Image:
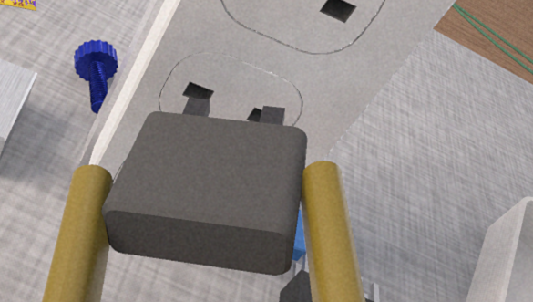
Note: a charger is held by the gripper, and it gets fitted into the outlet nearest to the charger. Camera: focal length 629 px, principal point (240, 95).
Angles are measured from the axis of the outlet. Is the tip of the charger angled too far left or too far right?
Too far right

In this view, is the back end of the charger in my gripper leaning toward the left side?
Yes

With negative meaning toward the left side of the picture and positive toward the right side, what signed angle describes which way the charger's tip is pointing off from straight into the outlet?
+9°

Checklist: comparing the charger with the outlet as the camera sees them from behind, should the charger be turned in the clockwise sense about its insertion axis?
Yes

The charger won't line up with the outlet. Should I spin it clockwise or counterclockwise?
Spin it 27° clockwise.

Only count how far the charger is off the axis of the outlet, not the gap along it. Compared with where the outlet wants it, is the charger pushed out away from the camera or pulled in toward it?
Pulled in

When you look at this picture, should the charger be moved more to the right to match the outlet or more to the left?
left

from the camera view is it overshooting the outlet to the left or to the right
to the right

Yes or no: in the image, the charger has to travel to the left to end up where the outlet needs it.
Yes

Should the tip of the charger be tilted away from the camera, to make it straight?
No

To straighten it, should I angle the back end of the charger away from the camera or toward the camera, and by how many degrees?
Away from the camera, 4 degrees

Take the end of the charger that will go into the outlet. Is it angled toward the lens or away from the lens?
Away from the lens
